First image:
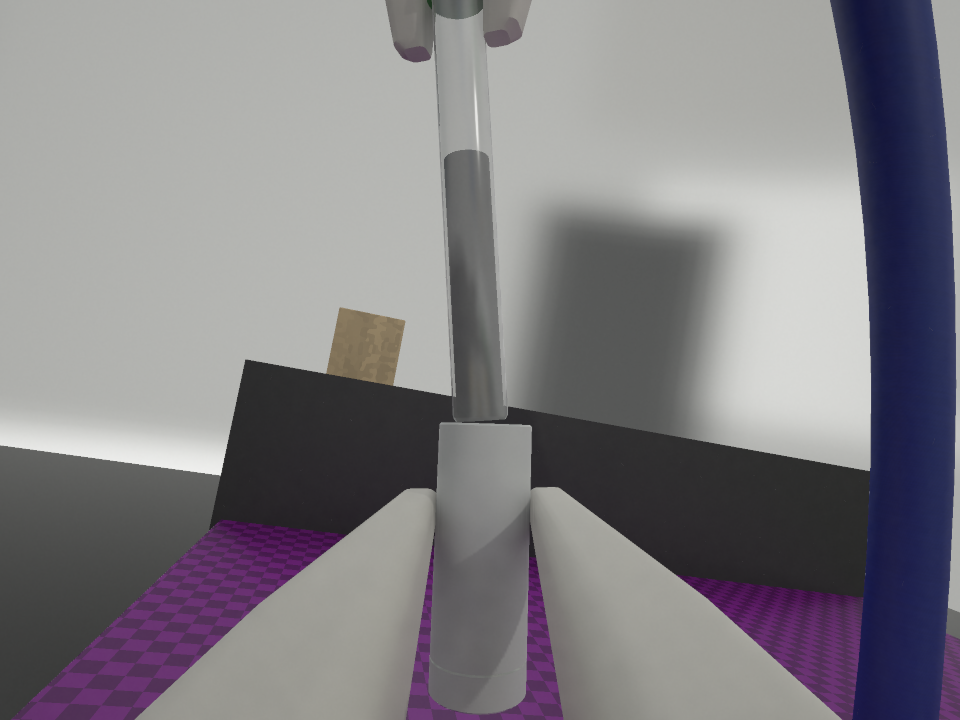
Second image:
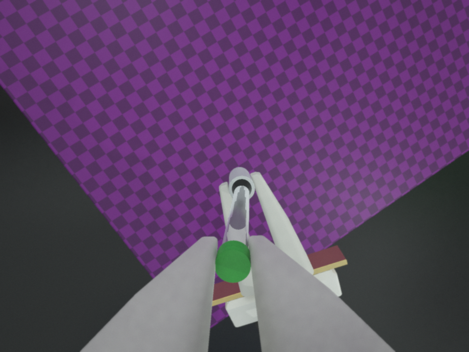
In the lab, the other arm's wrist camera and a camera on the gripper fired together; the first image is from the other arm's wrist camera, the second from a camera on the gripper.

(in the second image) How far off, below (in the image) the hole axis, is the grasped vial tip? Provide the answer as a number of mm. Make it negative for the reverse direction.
2.8

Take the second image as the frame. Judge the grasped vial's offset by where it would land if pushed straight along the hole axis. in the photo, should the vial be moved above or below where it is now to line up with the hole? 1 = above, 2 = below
1

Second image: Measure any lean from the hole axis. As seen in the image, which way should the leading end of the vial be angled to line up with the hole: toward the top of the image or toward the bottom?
bottom

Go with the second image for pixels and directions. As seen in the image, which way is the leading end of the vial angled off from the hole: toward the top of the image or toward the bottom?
top

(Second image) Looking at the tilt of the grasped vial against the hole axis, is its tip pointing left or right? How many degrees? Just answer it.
right, 4°
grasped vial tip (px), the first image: [480, 420]
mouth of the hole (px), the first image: [485, 423]
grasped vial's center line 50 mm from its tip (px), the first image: [467, 178]
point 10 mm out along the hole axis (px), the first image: [487, 375]
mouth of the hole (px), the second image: [241, 188]
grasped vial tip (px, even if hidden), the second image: [241, 192]
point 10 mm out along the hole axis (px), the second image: [242, 191]
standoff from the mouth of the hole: 0.6 mm
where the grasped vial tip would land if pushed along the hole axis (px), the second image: [241, 192]
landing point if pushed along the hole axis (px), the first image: [480, 423]

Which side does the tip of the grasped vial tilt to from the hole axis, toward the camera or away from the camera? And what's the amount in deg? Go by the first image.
away, 2°

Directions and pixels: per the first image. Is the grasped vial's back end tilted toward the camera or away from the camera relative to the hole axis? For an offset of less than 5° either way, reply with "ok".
ok
